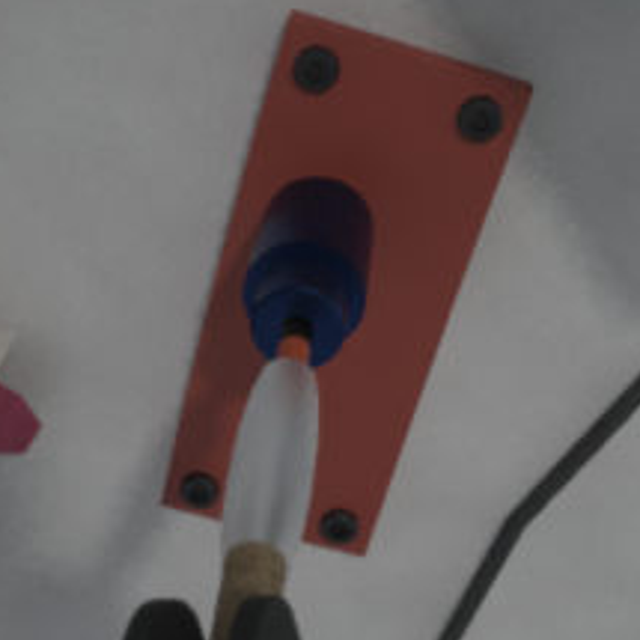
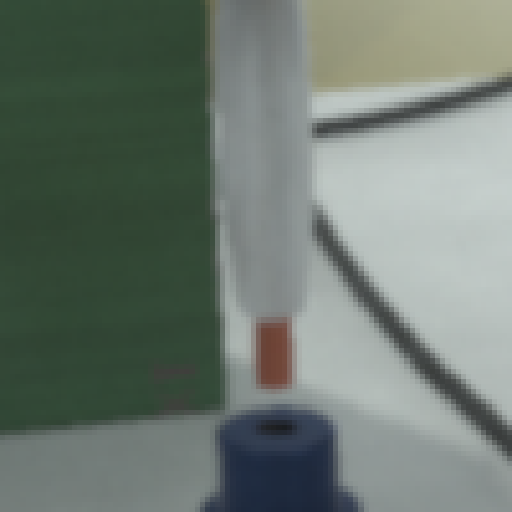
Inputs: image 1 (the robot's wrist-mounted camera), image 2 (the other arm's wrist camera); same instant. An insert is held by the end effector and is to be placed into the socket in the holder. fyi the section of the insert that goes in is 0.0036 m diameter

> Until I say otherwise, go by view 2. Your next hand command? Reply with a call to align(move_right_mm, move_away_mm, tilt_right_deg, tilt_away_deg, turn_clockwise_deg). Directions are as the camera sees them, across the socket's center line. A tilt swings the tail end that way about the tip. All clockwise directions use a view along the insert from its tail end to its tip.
align(0.0, -0.1, 0, 0, 0)
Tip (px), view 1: (294, 349)
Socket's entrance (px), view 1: (297, 330)
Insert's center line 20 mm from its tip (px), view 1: (276, 447)
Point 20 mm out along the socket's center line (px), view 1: (279, 423)
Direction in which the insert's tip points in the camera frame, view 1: [-0.12, -0.49, 0.86]
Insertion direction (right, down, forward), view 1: [-0.12, -0.49, 0.86]
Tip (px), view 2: (275, 383)
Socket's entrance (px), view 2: (276, 427)
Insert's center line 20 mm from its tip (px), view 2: (266, 172)
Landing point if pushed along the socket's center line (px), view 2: (276, 427)
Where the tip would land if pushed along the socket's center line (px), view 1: (298, 330)
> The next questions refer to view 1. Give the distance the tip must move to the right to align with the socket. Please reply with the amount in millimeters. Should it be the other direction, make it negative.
0
